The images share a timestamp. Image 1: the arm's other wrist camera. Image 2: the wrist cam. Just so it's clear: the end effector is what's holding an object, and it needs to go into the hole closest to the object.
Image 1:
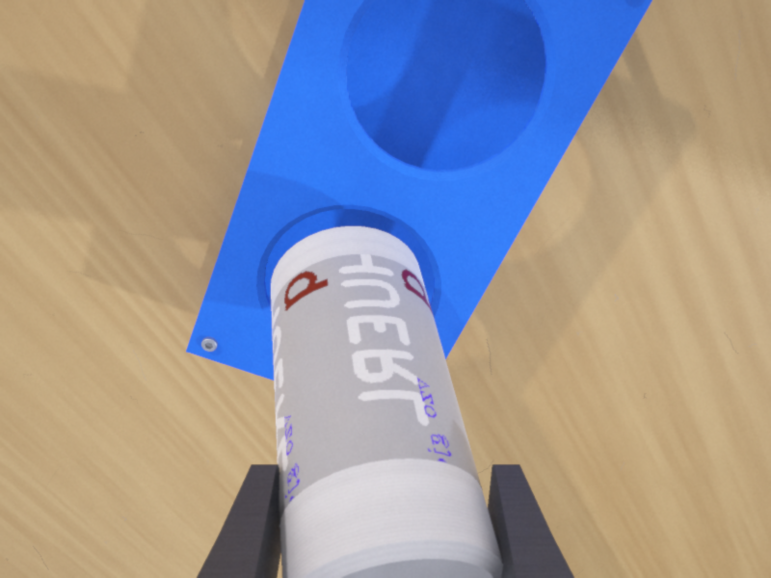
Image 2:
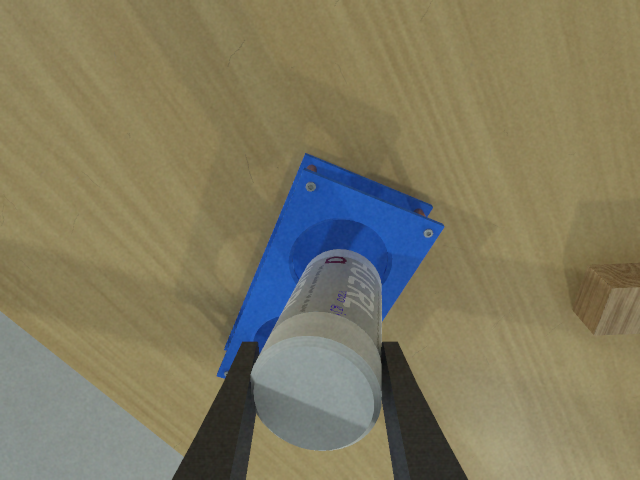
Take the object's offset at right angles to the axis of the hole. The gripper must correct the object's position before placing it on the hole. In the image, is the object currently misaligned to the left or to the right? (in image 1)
To the left

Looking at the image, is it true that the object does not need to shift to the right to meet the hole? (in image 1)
No

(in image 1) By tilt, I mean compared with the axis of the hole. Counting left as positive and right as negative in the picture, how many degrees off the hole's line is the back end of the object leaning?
-10°

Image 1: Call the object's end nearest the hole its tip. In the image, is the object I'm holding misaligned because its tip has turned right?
No

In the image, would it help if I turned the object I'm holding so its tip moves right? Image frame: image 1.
Yes

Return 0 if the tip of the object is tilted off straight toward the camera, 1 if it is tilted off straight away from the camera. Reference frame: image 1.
0

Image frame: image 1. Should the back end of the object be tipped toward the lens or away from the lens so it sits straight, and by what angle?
Toward the lens, 12°

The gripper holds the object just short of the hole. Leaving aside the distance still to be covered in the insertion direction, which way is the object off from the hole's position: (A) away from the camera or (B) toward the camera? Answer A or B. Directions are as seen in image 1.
B

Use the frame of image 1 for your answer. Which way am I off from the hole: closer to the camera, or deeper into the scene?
Closer to the camera.

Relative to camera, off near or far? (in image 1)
Near
